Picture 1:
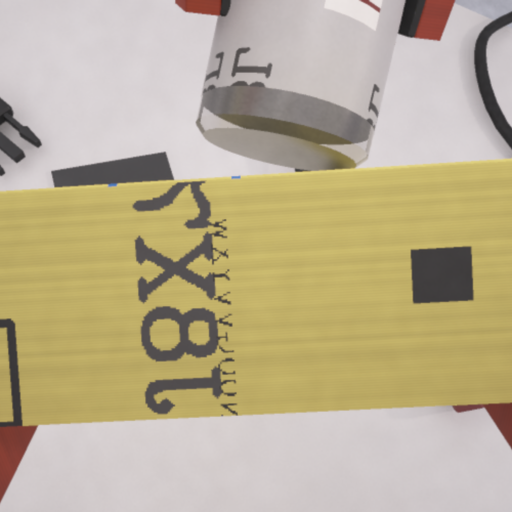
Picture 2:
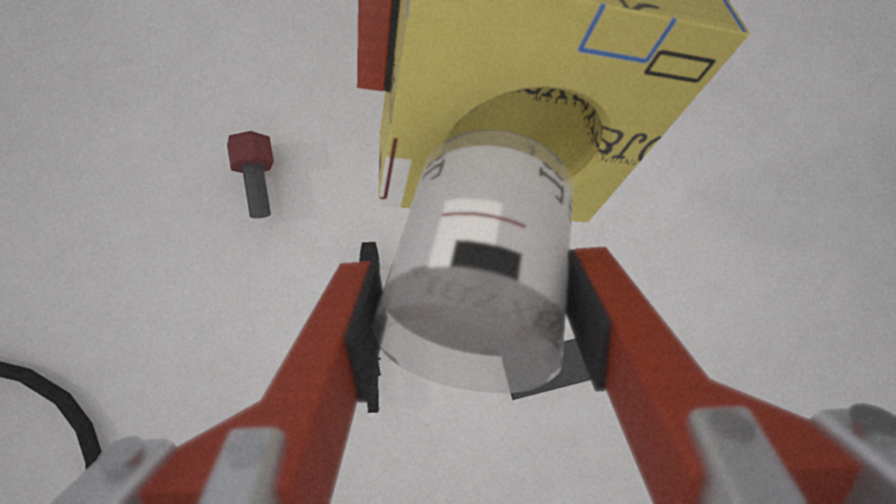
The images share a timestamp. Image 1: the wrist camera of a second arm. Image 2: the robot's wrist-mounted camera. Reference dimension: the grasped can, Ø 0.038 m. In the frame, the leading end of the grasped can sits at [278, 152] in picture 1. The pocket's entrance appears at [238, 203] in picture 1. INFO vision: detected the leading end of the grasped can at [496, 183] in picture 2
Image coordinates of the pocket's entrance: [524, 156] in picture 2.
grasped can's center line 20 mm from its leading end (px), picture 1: [298, 61]
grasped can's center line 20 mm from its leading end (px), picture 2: [484, 246]
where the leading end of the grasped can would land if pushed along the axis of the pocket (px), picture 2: [492, 152]
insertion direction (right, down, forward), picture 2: [-0.06, -0.86, 0.50]
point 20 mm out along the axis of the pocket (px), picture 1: [233, 112]

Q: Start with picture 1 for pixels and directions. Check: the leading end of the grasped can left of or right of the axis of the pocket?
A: right

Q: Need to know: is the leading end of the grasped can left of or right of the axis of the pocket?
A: right

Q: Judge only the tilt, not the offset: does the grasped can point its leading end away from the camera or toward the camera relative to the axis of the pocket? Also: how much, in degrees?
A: 0°

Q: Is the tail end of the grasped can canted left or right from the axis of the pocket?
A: right
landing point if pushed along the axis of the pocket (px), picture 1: [281, 201]

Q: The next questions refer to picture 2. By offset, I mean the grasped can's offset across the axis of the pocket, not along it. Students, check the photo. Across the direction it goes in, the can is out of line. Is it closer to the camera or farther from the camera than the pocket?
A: Closer

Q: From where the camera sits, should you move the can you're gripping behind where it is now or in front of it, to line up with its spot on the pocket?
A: Behind
